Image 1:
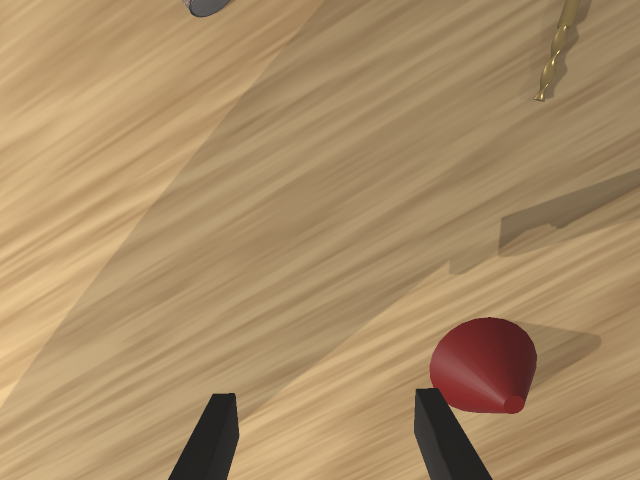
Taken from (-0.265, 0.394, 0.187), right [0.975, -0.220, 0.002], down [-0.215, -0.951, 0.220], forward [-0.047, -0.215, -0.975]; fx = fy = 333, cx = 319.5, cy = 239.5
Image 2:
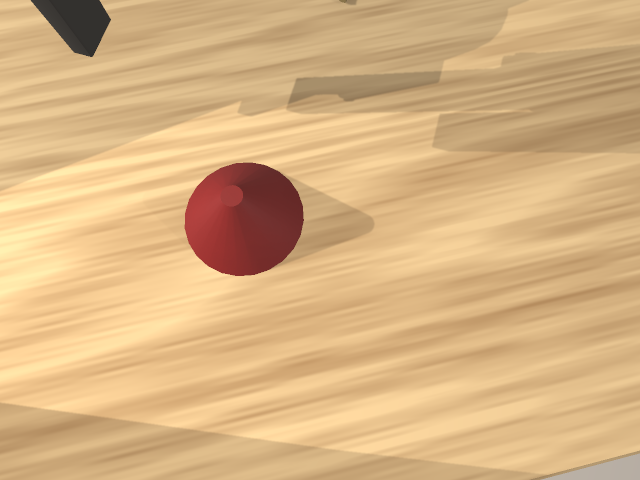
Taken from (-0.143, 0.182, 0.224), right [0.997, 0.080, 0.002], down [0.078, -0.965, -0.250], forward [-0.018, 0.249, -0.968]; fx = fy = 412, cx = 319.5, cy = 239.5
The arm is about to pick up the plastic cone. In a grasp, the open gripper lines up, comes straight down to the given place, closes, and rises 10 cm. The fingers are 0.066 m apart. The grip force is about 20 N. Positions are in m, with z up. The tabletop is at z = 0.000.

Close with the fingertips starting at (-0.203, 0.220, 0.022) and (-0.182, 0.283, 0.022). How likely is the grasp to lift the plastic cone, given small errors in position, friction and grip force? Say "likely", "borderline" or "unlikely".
unlikely

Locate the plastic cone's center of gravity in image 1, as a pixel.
(491, 376)
